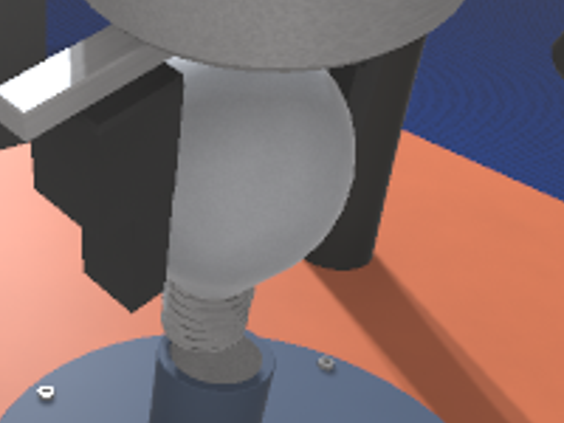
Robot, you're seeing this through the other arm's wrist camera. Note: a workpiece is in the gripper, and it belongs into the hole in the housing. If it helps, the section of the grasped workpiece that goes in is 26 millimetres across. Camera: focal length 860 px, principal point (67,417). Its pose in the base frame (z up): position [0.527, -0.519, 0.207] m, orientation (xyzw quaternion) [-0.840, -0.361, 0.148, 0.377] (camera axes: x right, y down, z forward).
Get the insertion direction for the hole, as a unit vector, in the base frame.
[0.00, 0.00, -1.00]
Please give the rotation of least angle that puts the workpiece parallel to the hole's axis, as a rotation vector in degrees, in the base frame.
[-13, -8, 0]
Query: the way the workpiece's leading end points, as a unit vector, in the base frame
[-0.14, 0.23, -0.96]
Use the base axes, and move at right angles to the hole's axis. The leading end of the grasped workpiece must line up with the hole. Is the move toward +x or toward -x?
+x
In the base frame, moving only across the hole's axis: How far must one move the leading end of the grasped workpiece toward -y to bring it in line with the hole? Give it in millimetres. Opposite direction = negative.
5.6
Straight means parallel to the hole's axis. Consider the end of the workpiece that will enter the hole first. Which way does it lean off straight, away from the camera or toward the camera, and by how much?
Away from the camera, 16°
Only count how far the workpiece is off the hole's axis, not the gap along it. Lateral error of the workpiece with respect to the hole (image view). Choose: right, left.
Left
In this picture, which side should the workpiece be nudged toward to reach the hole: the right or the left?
It should be nudged toward the right.
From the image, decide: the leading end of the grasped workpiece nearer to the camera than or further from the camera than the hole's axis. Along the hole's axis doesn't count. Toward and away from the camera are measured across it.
further
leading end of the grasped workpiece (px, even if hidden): (203,322)
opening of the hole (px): (216,354)
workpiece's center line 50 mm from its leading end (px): (222,194)
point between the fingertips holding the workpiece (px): (223,213)
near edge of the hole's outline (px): (211,383)
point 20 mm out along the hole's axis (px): (226,296)
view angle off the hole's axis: 53°
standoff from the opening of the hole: 3.5 mm
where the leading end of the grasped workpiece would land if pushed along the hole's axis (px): (201,331)
